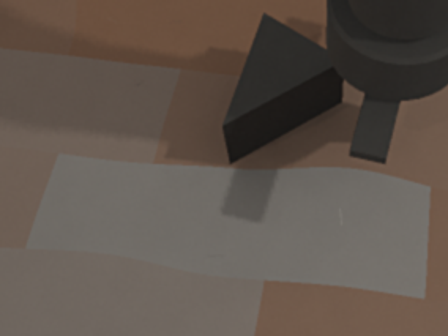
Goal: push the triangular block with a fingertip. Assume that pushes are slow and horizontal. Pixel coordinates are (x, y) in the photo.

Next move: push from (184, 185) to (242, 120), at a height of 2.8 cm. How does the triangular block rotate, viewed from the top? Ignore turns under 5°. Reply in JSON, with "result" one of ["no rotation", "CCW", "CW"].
{"result": "no rotation"}
